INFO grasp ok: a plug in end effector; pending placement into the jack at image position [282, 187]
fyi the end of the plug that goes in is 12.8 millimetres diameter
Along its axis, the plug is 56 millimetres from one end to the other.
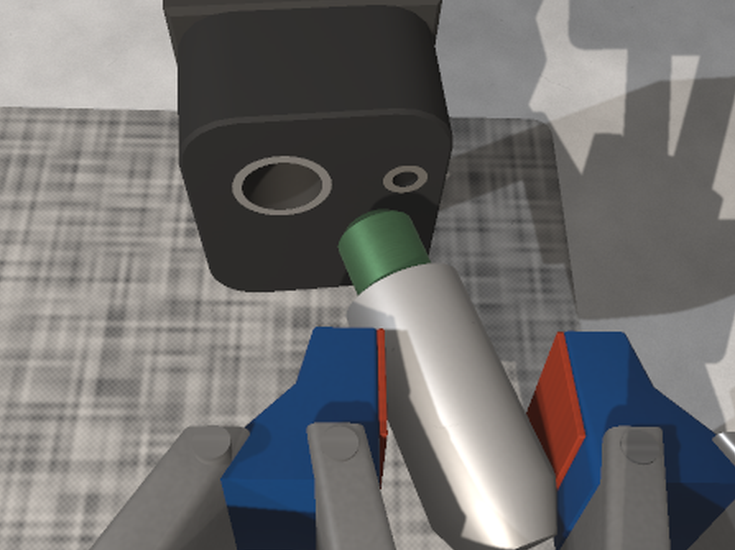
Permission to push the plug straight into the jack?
Not yet. Tilt the plug's tail end 14.4° left, pivoting on its tip. Shift the plug 14 mm left and 1 mm toward the camera. Then guide it straight in.
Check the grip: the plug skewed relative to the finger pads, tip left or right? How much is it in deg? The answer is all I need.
20.8° left
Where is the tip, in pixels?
(370, 226)
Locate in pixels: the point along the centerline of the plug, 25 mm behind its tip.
(429, 358)
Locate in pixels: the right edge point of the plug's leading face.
(396, 217)
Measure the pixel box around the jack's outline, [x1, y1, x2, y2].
[241, 162, 322, 210]
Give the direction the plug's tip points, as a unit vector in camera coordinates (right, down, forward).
[-0.36, -0.85, 0.38]
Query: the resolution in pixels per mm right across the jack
6.0
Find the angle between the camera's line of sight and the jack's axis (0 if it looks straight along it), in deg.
54.4
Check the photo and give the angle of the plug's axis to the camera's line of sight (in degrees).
61.0
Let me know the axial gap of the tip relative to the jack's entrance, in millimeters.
9
